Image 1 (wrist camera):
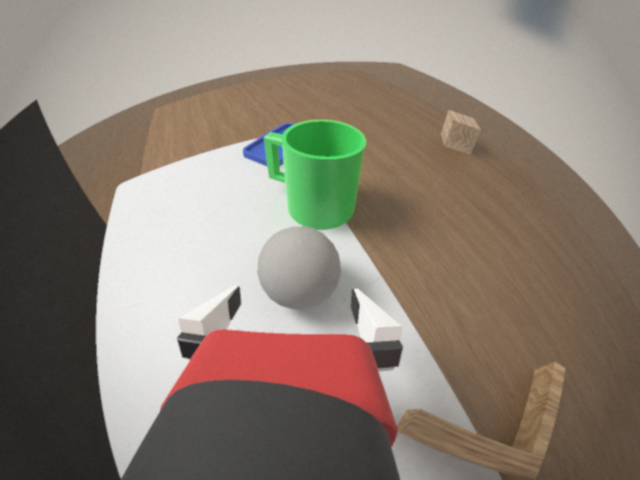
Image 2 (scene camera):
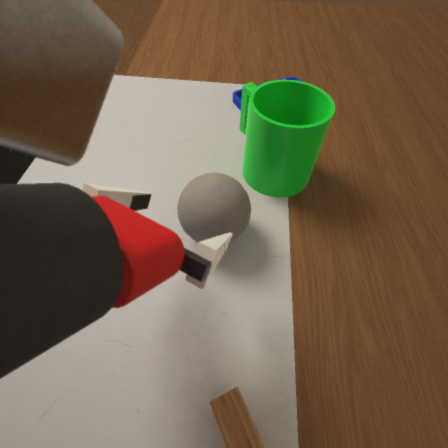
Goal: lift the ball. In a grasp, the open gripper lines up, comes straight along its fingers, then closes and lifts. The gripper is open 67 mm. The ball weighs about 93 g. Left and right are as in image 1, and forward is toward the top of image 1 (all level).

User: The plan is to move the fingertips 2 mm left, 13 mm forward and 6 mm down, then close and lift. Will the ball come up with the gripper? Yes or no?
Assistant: No

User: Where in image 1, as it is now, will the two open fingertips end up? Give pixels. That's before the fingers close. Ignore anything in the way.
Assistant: (243, 281) and (345, 284)

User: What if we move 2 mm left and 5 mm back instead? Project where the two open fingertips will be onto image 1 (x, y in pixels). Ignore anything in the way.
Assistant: (236, 303) and (347, 306)

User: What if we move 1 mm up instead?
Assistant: (240, 294) and (351, 297)
